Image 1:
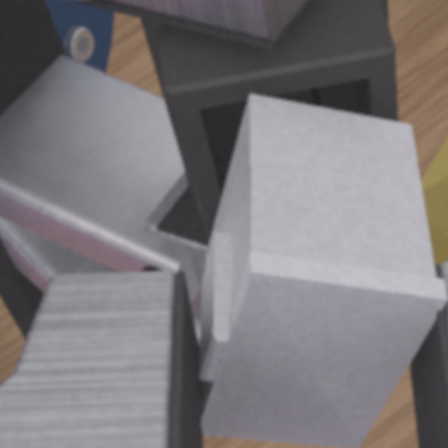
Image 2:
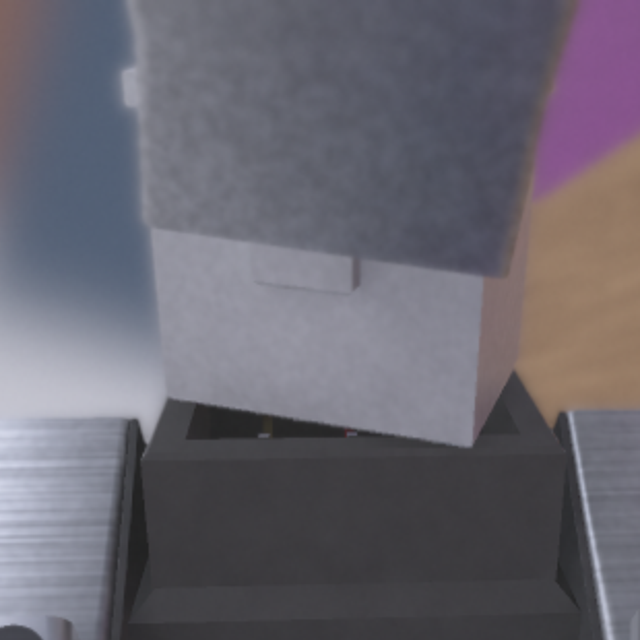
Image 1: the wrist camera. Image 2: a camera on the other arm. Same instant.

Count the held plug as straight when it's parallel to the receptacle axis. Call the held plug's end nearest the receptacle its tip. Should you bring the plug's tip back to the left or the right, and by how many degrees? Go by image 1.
The left, 7°
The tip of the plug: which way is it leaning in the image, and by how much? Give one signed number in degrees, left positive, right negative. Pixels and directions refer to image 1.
-7°
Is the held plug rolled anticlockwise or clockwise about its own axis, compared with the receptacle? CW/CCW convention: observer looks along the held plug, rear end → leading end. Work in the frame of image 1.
clockwise
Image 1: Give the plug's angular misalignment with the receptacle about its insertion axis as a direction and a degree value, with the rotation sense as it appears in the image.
clockwise 21 deg
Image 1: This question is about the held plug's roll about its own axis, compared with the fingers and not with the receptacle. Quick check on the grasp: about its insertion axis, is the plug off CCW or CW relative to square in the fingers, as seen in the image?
CW
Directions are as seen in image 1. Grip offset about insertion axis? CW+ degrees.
+15°
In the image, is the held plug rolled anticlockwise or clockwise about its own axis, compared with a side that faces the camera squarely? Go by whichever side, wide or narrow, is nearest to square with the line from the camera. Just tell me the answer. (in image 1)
clockwise
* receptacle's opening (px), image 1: [299, 183]
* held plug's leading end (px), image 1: [301, 192]
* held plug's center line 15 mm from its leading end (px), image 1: [308, 317]
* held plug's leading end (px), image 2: [349, 381]
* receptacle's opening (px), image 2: [350, 399]
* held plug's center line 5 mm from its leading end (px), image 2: [350, 313]
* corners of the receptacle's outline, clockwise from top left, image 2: [206, 369], [485, 366], [520, 434], [184, 439]
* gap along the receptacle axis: 1.3 mm
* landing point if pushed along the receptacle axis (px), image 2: [350, 399]
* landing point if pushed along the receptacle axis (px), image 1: [299, 182]
